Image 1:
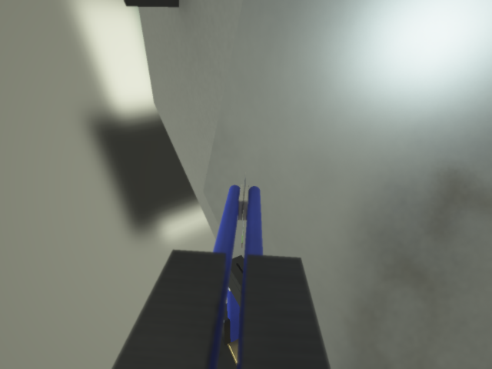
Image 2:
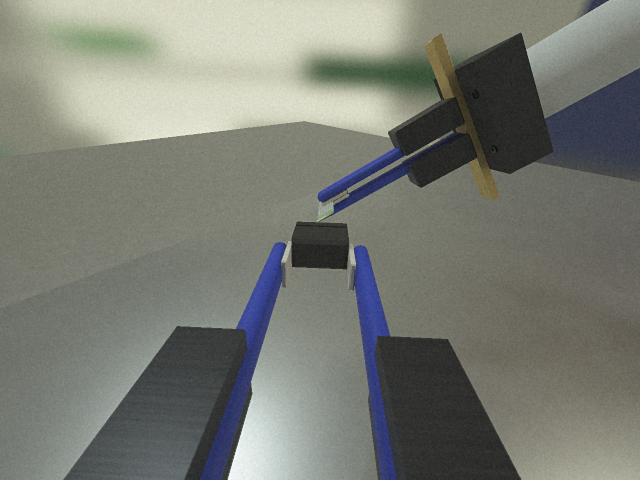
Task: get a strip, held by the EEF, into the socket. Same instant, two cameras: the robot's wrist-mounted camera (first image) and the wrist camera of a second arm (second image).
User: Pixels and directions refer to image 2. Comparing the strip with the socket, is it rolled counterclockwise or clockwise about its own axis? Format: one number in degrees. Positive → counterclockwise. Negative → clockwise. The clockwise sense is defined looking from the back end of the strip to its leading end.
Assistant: -32

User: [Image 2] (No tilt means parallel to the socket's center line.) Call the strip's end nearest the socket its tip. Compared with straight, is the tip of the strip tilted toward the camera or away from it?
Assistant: The tip is tilted 2° toward the camera.

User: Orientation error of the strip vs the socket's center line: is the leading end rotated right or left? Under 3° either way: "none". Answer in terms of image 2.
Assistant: none

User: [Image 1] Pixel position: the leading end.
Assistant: (242, 241)

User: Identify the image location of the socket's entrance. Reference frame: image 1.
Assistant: (241, 269)

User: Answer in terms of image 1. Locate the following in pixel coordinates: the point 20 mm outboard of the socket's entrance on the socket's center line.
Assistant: (241, 248)

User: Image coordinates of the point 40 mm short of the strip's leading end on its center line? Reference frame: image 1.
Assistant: (244, 188)

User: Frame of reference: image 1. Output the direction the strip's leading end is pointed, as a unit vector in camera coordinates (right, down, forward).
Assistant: [-0.04, 0.91, 0.41]

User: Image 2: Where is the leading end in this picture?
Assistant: (325, 217)

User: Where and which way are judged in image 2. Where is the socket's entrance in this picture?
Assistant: (321, 235)

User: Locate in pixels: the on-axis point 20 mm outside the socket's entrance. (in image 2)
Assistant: (322, 222)

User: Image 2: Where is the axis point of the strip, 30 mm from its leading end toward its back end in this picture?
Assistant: (325, 205)

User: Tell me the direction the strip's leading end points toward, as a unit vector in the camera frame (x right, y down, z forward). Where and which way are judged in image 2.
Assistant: [-0.02, 0.37, -0.93]

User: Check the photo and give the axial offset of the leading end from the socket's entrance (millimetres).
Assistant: 27.5 mm

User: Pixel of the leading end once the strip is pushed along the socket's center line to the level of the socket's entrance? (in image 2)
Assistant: (324, 235)

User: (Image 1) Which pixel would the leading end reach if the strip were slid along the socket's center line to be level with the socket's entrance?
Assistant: (241, 270)

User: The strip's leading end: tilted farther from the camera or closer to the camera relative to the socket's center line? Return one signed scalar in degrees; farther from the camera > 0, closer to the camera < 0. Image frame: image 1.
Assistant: -2

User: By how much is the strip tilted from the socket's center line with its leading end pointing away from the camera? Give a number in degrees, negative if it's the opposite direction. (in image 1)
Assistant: -2
